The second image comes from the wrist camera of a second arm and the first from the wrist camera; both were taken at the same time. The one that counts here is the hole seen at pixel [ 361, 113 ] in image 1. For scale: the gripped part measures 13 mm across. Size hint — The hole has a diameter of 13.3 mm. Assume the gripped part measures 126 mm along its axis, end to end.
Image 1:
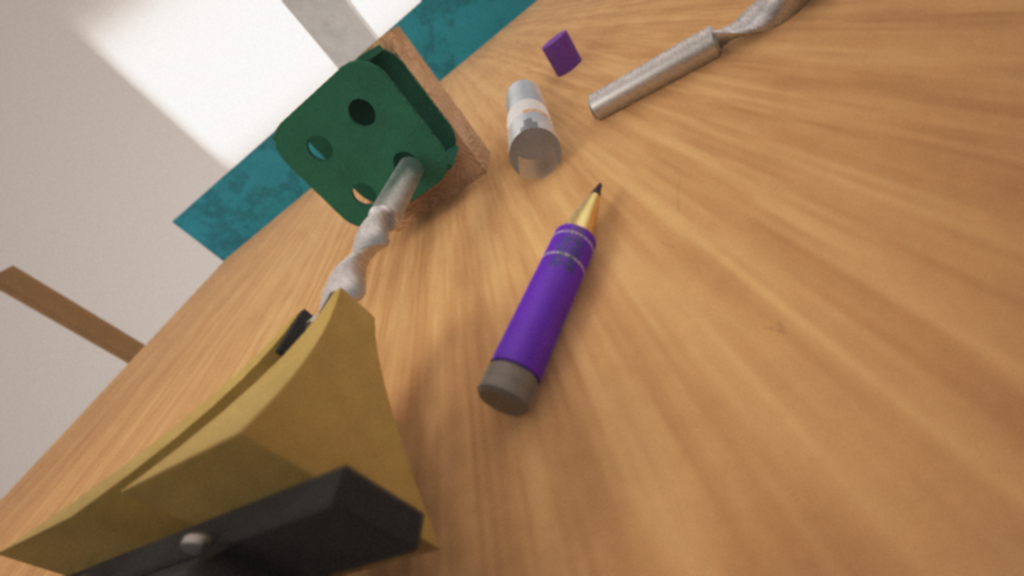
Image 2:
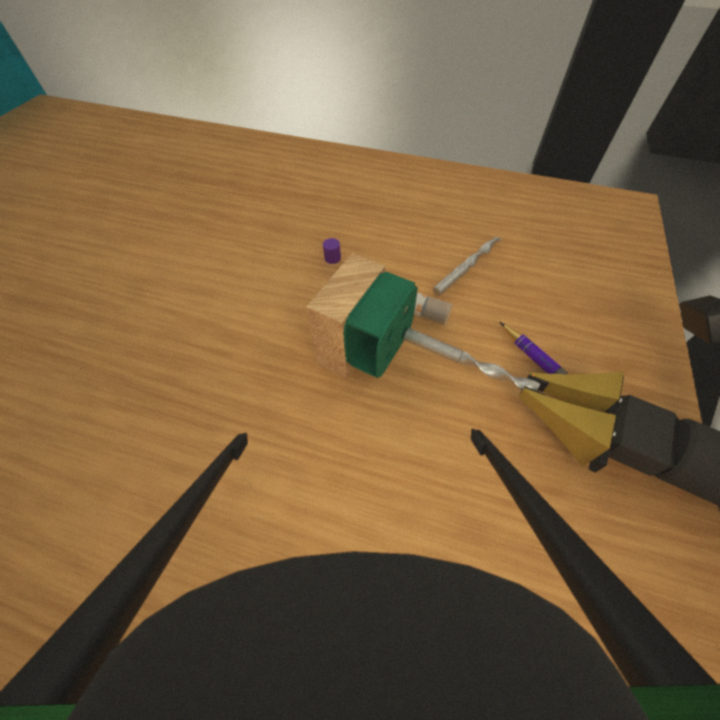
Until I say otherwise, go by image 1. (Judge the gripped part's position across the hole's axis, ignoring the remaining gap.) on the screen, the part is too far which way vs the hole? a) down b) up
a

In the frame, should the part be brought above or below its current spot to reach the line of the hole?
Above

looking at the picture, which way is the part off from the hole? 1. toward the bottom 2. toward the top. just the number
1

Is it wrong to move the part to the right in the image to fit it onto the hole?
Yes

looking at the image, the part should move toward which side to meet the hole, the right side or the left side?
the left side

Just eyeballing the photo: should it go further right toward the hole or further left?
It should go further left.
